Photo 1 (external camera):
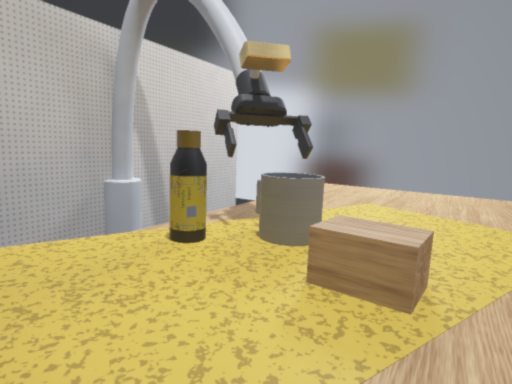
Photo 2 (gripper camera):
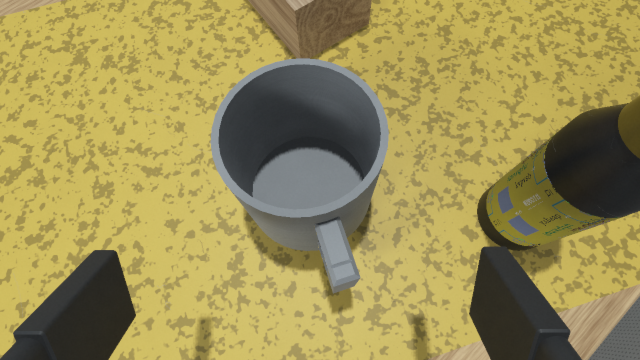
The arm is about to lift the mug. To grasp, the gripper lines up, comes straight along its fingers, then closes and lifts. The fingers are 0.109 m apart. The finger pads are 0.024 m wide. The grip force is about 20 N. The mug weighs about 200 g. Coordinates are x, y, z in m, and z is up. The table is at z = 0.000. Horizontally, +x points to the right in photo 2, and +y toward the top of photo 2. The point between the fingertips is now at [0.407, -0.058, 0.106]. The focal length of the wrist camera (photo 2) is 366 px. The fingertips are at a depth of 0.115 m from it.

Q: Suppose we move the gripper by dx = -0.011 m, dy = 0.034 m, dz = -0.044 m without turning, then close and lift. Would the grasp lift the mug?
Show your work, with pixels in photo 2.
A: Open fingertips: [167, 217] and [403, 214]
Their height above the table: 0.062 m
Way in: clear.
The fingers overlap it by 0.020 m from their tips.
Width at the pads: 0.055 m
Once gripped, the pads press on it head-on.
Weight: about 200 g
Center of mass: [309, 179]
The pads can hold that.
Answer: Yes

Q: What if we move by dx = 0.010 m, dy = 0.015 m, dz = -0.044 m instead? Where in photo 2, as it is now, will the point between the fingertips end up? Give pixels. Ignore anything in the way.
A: [331, 257]

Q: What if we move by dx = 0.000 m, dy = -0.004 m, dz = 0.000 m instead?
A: [298, 295]
